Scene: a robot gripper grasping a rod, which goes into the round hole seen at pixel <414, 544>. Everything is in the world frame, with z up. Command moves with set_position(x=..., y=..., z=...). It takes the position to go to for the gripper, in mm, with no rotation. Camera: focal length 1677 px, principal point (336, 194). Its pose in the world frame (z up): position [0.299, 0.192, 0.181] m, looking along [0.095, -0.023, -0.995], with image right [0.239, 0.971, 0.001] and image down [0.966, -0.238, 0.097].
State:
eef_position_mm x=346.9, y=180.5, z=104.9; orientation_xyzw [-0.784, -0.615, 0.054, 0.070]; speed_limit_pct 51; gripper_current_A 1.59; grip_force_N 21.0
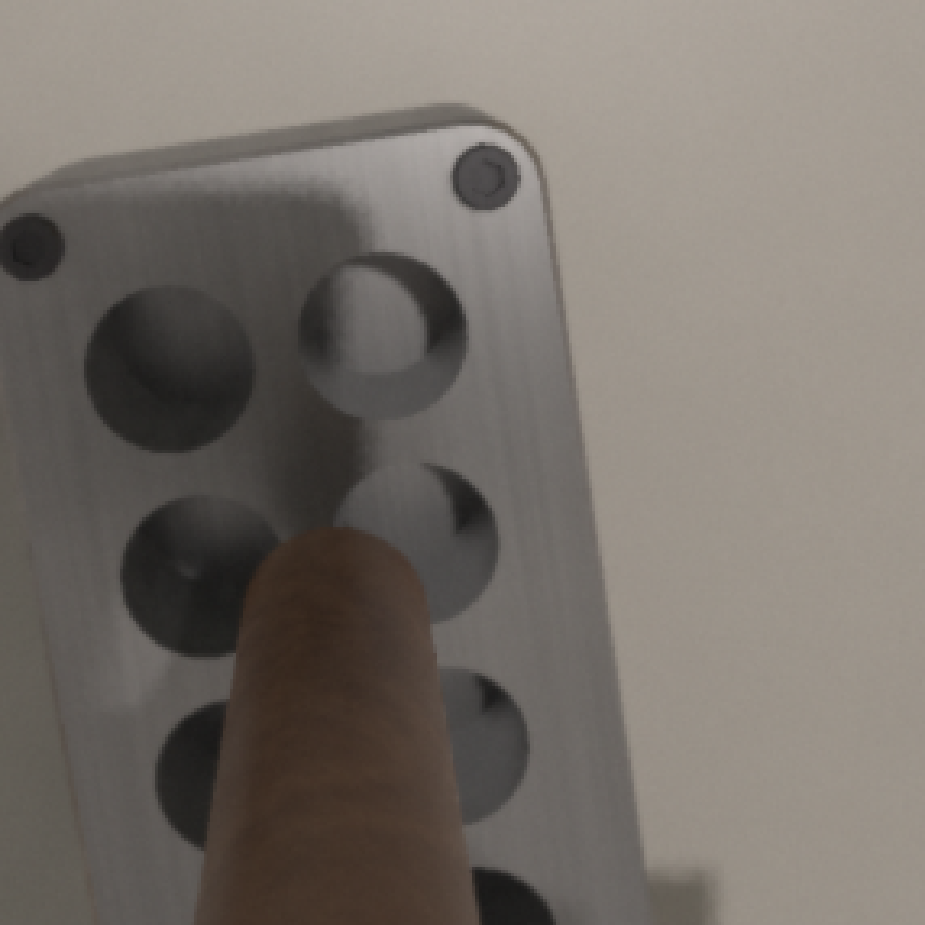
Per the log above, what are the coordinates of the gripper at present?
x=346.9, y=180.5, z=104.9
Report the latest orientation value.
[-0.784, -0.615, 0.054, 0.070]
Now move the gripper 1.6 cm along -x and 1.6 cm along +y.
set_position(x=330.9, y=196.5, z=104.9)
